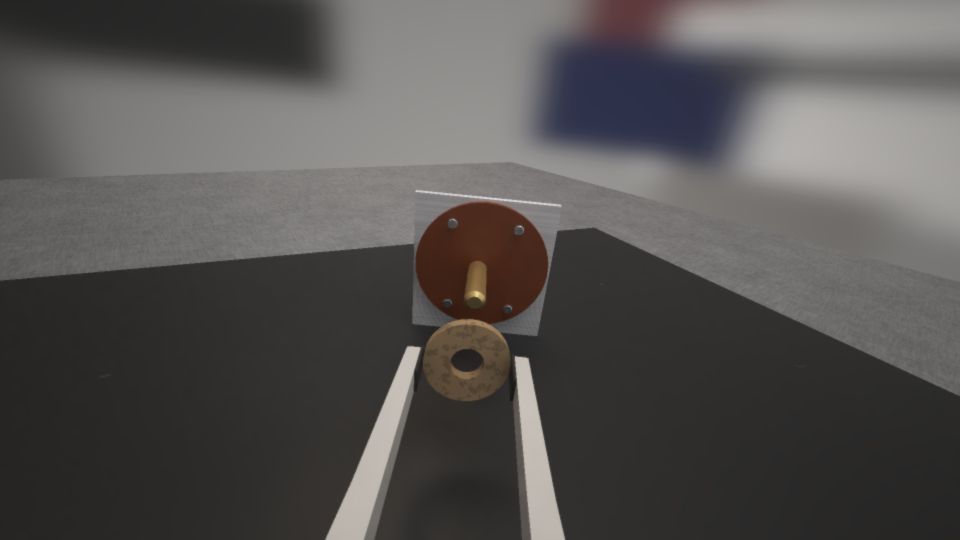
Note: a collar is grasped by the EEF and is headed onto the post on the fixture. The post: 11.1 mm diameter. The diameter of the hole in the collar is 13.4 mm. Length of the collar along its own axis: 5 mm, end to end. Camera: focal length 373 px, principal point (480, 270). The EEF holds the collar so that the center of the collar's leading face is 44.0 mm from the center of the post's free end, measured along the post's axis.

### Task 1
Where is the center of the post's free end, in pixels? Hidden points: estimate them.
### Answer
(474, 302)
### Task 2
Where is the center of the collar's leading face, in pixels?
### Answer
(466, 357)
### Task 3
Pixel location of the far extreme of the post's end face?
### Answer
(473, 308)
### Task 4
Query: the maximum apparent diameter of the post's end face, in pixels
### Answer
14
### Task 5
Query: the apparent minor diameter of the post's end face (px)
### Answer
12
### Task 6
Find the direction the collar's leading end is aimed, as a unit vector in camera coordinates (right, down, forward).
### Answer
[-0.05, -0.31, 0.95]
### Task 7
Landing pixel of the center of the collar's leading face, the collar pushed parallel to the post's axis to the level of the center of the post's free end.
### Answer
(472, 302)
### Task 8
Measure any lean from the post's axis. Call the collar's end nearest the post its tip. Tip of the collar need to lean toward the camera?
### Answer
Yes
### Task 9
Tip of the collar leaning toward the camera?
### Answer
No
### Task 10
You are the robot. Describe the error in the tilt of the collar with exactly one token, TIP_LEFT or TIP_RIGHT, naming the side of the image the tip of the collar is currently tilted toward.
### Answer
TIP_LEFT
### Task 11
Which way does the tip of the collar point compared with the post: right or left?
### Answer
Left
